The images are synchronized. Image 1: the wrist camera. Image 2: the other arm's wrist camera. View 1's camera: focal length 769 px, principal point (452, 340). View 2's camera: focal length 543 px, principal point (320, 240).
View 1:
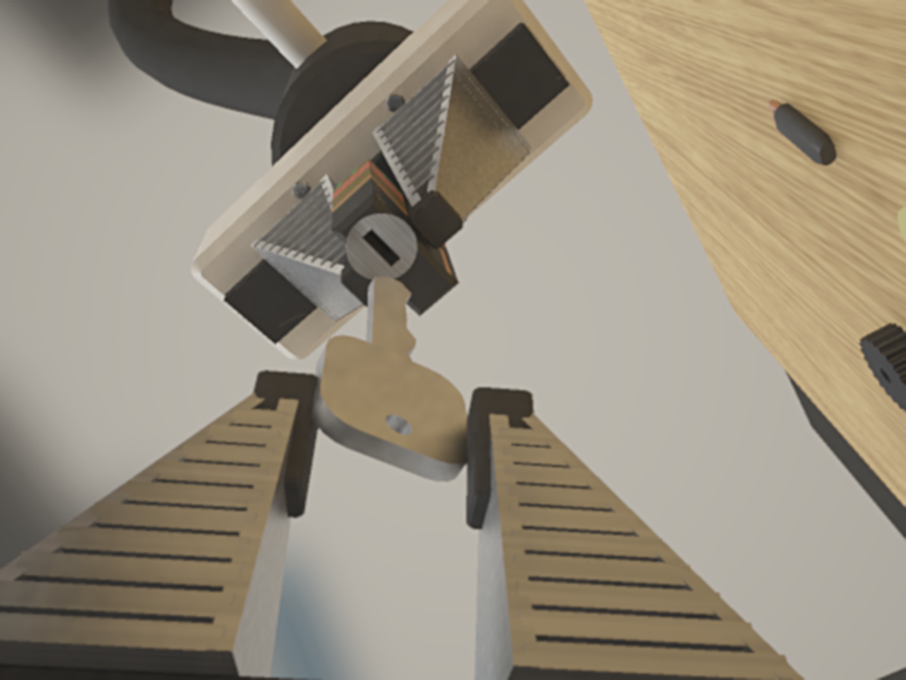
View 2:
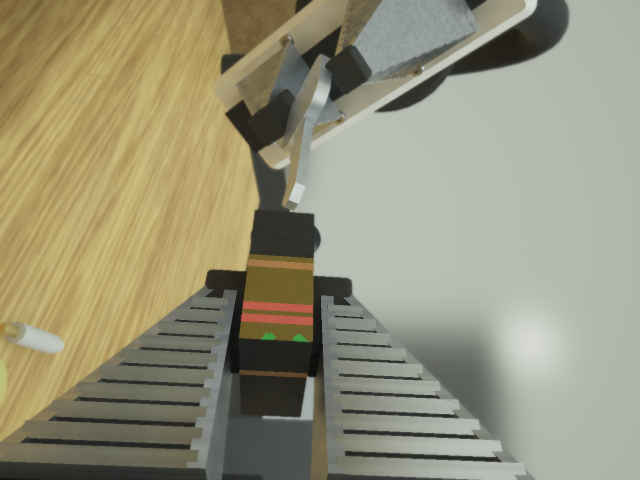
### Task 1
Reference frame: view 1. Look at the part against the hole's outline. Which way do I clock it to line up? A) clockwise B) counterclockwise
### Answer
A

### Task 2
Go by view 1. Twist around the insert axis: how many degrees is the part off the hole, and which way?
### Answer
21°, counterclockwise

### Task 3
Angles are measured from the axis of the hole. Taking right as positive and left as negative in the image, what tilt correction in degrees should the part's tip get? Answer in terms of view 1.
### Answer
-3°

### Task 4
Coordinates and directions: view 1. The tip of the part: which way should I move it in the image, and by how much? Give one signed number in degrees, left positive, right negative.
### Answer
3°

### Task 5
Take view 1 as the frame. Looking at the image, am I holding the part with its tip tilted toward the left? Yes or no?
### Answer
No

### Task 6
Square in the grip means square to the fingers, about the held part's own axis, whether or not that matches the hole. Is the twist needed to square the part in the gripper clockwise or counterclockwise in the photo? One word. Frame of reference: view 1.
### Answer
counterclockwise

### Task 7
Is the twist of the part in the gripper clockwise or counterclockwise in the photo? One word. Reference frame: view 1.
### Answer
clockwise

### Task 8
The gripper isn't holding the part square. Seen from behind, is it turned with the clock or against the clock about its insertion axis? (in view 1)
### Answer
It's turned with the clock.

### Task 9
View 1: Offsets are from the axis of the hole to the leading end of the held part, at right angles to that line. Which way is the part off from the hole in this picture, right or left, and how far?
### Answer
Right, 1 mm

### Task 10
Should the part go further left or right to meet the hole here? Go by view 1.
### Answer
left

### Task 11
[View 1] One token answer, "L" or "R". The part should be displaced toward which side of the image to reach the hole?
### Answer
L

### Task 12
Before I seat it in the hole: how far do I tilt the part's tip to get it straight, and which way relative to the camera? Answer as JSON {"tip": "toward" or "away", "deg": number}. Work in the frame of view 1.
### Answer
{"tip": "away", "deg": 2}

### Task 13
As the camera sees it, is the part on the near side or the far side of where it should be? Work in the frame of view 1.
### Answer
the far side
